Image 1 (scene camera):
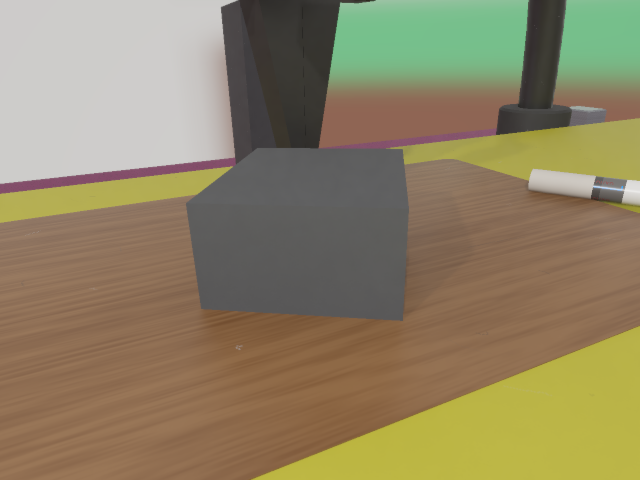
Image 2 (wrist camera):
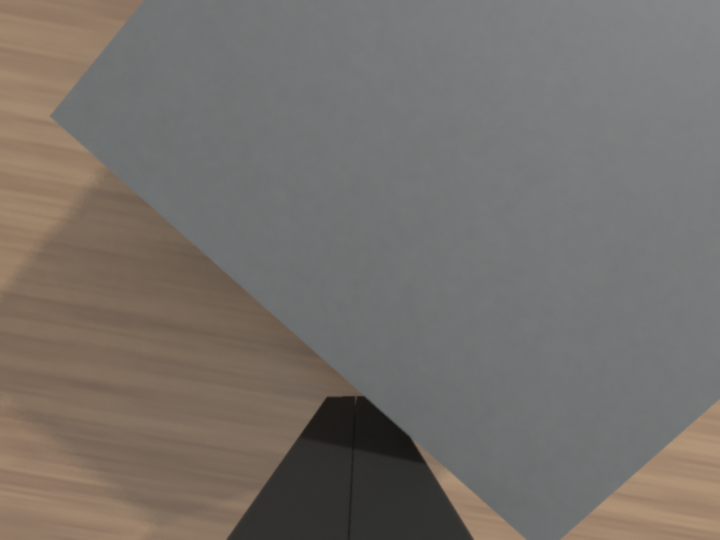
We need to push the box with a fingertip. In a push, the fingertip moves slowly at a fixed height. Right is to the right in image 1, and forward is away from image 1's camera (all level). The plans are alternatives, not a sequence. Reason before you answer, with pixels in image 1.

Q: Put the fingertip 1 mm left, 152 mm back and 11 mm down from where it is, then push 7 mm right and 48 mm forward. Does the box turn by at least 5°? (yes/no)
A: Center of mass: (316, 217)
Path: (278, 342) to (303, 276)
Looking along the push, its line passes 1 mm left of the center of mass.
That leaves almost no lever to turn it.
Answer: no

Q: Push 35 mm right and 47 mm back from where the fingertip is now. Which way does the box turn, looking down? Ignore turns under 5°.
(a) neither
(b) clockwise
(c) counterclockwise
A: Center of mass: (316, 217)
Path: (299, 186) to (359, 209)
Looking along the push, its line passes 32 mm left of the center of mass.
Pushing on the left turns it clockwise.
Answer: b
